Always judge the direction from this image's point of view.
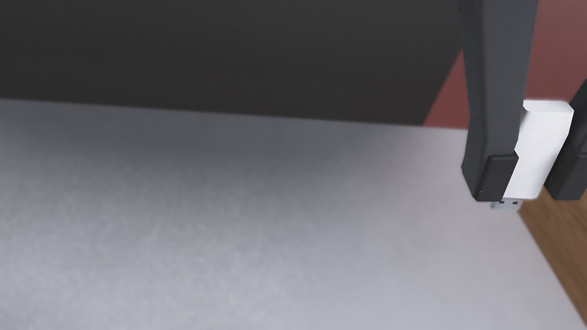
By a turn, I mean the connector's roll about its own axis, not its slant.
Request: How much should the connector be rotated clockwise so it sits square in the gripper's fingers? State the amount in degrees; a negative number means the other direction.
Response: -5
